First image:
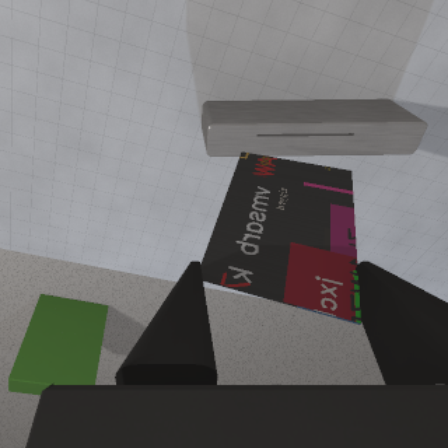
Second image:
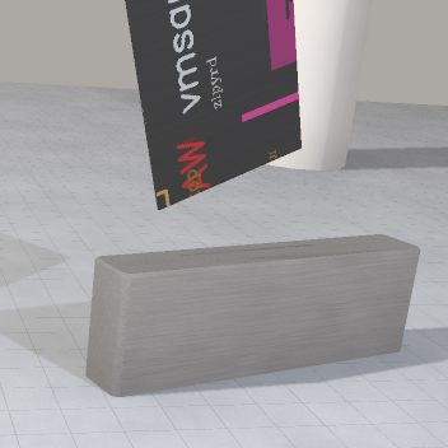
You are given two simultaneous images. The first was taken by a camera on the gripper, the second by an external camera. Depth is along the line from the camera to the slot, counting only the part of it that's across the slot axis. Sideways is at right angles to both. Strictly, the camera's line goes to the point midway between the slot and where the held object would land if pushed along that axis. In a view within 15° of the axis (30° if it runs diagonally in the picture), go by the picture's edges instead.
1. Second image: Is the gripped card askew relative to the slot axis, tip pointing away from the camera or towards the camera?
Away

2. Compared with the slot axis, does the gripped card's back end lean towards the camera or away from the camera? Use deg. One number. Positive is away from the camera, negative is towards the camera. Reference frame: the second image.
-17

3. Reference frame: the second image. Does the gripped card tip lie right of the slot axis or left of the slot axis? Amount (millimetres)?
Left, 8 mm

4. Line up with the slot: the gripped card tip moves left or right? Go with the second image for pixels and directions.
Right

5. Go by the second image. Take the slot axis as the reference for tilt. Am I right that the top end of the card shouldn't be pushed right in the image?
No

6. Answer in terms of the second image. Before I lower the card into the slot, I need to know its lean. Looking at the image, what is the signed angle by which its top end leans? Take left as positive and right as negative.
11°

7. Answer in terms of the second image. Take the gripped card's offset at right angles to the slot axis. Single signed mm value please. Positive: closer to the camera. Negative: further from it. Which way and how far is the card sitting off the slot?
11

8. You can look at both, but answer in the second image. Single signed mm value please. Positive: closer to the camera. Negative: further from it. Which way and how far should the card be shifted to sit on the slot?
-11

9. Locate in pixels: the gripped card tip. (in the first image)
(294, 161)

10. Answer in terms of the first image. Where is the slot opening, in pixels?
(305, 134)

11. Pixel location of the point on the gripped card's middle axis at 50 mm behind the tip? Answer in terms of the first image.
(284, 227)

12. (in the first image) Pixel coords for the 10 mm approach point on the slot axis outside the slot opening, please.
(311, 142)

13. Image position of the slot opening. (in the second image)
(248, 250)

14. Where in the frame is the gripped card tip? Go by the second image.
(231, 178)

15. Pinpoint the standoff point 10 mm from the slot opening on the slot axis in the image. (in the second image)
(252, 220)

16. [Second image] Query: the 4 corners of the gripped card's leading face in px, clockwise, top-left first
(161, 208), (296, 149), (298, 150), (162, 209)

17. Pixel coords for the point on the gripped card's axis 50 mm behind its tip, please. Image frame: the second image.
(215, 19)

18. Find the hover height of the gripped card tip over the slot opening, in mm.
25 mm

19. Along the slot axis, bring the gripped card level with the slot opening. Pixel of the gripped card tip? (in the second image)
(221, 255)

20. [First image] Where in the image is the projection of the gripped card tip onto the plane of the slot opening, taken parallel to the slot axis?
(281, 140)

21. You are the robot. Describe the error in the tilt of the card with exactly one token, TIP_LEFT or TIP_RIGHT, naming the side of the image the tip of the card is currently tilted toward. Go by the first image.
TIP_RIGHT

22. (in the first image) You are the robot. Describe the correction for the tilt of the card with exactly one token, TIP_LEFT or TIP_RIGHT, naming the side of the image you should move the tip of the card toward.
TIP_LEFT
